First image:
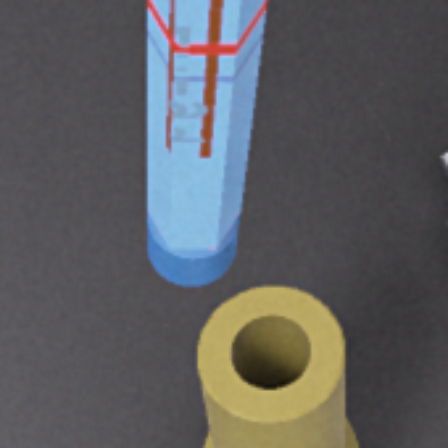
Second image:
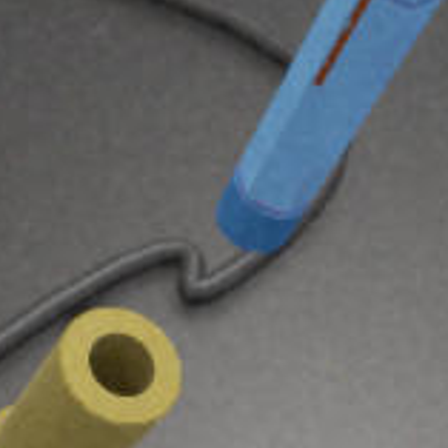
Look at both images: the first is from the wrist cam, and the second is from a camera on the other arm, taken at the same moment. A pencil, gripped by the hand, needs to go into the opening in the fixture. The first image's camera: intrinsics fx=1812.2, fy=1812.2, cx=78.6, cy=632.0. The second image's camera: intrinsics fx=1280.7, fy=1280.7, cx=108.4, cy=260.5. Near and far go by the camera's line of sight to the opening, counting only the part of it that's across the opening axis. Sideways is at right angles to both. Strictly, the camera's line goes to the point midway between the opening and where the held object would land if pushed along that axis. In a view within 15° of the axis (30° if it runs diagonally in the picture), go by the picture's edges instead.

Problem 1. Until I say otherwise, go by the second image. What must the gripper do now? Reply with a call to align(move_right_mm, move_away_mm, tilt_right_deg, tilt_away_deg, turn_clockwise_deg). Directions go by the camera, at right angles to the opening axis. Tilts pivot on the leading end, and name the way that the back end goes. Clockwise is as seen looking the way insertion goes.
align(-1.3, -7.4, 6, 4, 0)
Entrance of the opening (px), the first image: (270, 352)
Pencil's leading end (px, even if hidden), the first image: (191, 247)
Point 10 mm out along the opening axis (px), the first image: (267, 318)
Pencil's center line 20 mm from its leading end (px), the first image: (196, 167)
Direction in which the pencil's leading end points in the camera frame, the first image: [0.04, 0.19, 0.98]
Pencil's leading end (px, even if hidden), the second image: (250, 223)
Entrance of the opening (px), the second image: (122, 364)
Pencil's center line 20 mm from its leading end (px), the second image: (306, 128)
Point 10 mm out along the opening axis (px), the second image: (147, 332)
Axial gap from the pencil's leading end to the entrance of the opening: 31.7 mm
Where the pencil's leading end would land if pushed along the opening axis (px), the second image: (156, 337)
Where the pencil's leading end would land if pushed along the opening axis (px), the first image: (211, 363)
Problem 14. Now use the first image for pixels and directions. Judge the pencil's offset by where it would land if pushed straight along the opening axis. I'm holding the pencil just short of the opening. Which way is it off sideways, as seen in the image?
Left.
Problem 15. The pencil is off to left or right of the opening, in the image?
Left
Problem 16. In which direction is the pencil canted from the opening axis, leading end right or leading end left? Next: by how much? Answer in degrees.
5° left
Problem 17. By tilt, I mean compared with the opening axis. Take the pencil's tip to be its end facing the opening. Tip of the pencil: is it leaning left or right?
Left.
